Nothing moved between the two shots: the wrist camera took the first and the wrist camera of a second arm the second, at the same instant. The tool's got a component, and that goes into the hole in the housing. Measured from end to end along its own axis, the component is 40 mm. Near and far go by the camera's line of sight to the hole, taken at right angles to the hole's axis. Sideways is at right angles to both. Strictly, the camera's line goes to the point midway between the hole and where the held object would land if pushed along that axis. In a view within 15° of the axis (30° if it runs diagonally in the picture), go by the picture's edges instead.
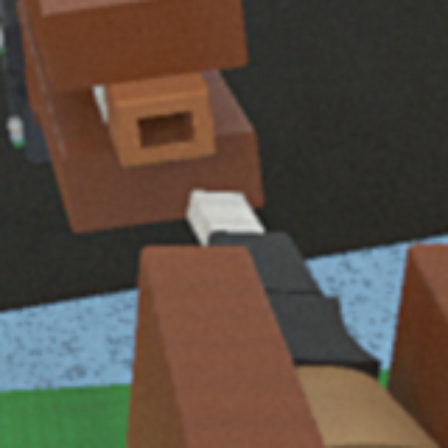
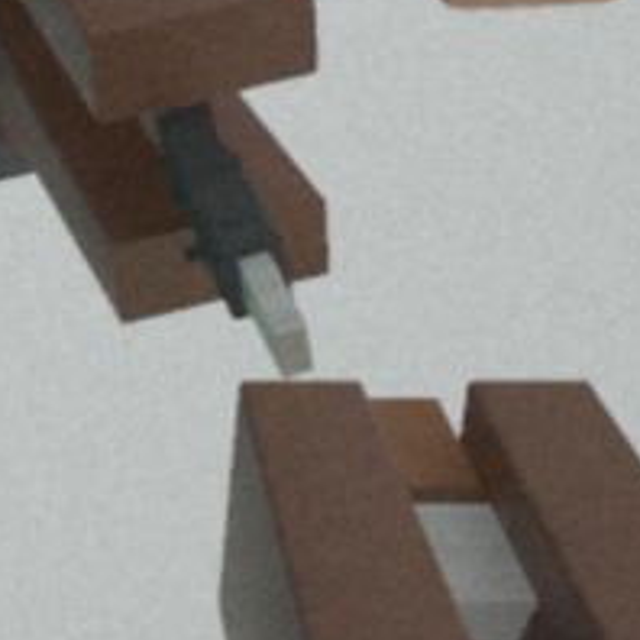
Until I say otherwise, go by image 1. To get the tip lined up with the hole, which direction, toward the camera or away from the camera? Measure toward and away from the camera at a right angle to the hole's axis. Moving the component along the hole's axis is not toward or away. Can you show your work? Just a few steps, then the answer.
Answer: Image 1: tip at [213, 204], hole at [166, 130]
Image 2: tip at [295, 352], hole at [380, 447]
Let g be the gap along the axis, d the offset away from image 1's camera, and s the offset to the right in image 1
s ≈ 1.2 mm
In image 1 it looks 8.9 mm out along the axis: 0.43 g + 0.9 d - 0.01 s = 8.9
In image 2 it looks 9.3 mm out along the axis: 0.67 g + 0.49 d + 0.55 s = 9.3
Solving: g = 8.7 mm, d = 5.8 mm
=> Toward
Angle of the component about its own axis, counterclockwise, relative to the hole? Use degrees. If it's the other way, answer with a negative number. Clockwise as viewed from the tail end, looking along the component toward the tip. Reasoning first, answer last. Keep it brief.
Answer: Across its tip, its midline runs from [189, 203] to [238, 205]
Matched to the hole, that would run from [189, 208] to [238, 199]
So it's rolled about 15° clockwise
=> -15
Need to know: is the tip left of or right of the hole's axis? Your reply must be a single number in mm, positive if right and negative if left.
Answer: 1.2
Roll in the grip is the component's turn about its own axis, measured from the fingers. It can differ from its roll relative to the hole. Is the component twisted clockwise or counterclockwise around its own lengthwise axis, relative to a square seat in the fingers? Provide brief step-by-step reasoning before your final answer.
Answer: Across its tip, its midline runs from [189, 203] to [238, 205]
Square in the fingers, that would run from [189, 205] to [238, 202]
So it's rolled about 7° clockwise
=> Clockwise
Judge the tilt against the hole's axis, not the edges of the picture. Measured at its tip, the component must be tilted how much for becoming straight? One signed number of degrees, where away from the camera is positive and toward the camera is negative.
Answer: +9°
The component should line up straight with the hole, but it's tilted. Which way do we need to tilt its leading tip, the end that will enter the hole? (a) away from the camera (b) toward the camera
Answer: a
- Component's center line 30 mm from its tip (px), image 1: [321, 392]
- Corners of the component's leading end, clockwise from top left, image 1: [191, 191], [240, 193], [235, 217], [187, 214]
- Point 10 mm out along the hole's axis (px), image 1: [184, 169]
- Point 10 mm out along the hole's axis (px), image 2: [347, 369]
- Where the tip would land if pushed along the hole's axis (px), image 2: [320, 419]
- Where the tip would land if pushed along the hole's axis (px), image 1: [196, 169]
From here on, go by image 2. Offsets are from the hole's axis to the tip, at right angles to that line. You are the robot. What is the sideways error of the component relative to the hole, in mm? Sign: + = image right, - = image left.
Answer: -3.6 mm
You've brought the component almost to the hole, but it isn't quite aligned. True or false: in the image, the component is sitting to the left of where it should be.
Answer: True
